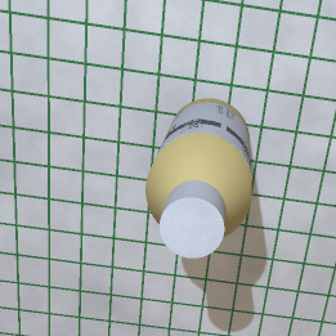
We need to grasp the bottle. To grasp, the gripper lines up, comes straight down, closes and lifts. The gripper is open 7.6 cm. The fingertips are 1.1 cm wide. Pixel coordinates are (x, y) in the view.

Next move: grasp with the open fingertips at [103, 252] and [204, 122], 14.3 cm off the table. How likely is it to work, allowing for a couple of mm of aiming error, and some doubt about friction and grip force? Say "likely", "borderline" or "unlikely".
unlikely
